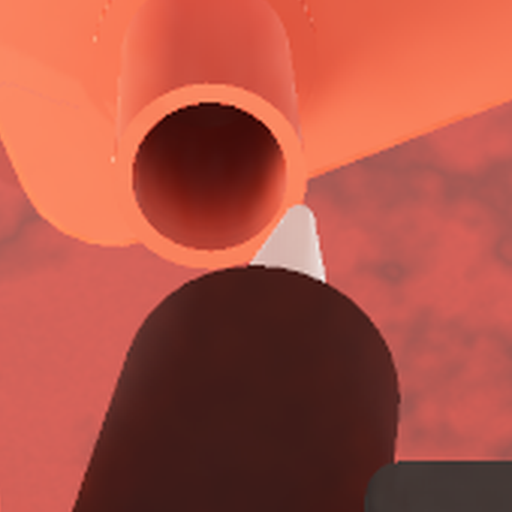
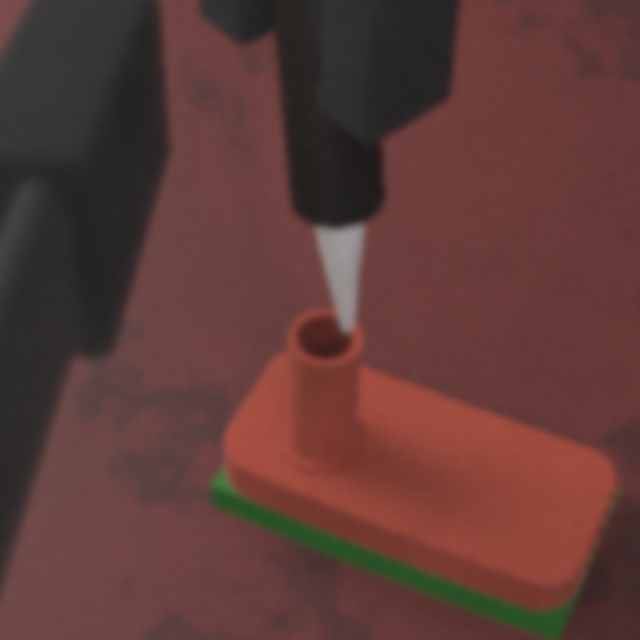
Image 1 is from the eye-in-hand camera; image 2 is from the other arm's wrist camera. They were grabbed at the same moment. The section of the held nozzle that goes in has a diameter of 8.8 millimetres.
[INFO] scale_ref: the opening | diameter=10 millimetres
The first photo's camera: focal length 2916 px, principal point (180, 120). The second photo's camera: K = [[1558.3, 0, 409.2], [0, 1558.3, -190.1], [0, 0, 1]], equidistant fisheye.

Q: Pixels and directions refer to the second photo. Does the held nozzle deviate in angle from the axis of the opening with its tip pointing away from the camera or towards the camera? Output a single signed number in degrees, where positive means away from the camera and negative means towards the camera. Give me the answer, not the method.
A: -4
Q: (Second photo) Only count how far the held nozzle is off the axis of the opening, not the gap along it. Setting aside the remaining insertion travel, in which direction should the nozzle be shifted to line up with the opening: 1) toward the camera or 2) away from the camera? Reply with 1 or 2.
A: 2
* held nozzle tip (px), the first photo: (299, 218)
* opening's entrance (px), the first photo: (209, 177)
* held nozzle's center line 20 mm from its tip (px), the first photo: (273, 334)
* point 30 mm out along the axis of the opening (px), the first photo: (214, 342)
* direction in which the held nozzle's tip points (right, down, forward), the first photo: [0.11, -0.29, 0.95]
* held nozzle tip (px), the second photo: (347, 328)
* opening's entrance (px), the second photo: (325, 337)
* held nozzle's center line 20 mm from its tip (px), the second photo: (340, 240)
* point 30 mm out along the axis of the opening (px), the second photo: (329, 217)
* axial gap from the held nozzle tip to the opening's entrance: 7.7 mm
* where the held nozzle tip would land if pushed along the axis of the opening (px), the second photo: (346, 356)
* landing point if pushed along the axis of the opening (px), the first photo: (294, 180)
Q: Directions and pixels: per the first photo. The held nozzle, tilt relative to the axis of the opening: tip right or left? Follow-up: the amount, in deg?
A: 6° right
